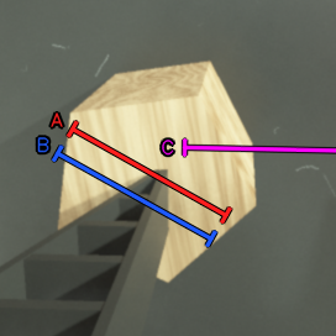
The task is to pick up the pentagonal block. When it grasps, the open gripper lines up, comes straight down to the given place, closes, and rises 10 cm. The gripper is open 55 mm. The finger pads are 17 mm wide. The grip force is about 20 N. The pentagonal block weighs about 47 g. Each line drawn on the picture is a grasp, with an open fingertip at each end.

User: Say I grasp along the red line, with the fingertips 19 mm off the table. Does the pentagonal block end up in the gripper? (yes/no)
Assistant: yes
